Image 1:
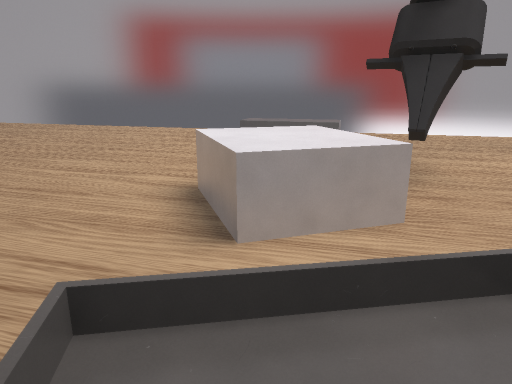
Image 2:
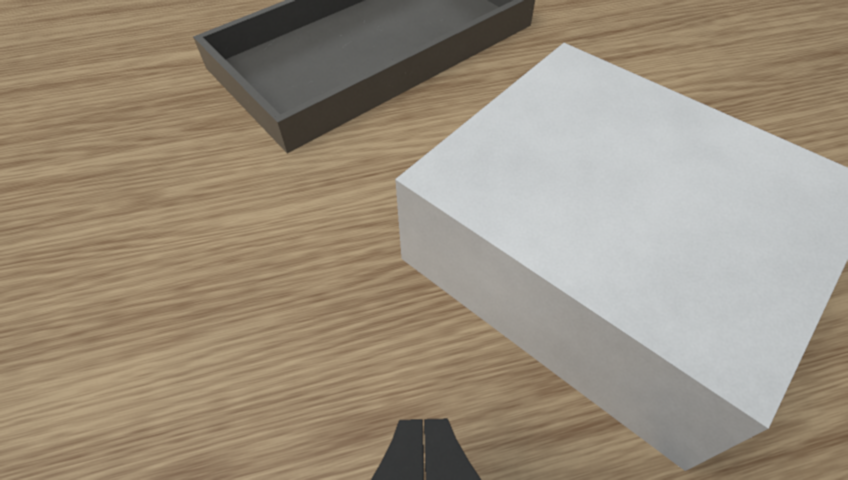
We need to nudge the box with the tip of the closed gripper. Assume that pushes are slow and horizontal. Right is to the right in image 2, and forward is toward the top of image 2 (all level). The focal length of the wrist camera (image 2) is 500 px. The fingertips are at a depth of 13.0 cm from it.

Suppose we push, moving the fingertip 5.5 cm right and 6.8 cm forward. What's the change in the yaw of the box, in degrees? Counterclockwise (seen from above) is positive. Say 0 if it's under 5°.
0

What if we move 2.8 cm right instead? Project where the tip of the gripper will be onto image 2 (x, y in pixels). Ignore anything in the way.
[532, 444]

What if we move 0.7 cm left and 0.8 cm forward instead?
[396, 413]

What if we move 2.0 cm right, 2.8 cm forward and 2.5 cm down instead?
[483, 376]

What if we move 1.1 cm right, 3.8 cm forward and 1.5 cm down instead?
[456, 336]
